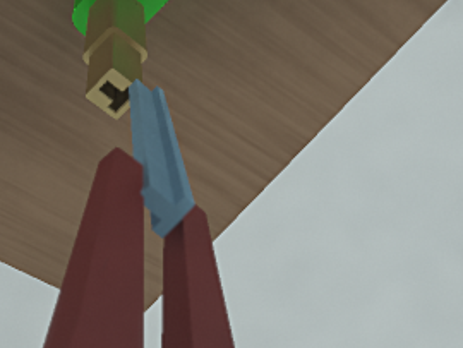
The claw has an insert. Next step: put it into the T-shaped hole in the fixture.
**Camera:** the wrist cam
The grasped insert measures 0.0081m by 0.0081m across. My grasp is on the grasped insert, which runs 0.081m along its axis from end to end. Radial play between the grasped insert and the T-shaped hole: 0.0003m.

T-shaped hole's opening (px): [114, 94]
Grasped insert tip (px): [143, 92]
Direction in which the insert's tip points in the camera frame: [-0.08, -0.23, 0.97]
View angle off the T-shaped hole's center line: 29 degrees
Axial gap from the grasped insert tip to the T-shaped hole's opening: 5 mm
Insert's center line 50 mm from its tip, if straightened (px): [149, 202]
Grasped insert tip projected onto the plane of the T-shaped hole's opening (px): [142, 82]
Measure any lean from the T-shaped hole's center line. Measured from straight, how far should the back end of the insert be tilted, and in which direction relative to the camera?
15°, away from the camera
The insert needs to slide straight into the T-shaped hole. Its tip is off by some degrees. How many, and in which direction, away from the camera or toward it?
15 degrees, away from the camera.
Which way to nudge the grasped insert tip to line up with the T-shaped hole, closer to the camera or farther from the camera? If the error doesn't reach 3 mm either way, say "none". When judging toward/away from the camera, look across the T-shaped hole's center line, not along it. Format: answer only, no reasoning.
Farther
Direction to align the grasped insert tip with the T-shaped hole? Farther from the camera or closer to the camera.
Farther
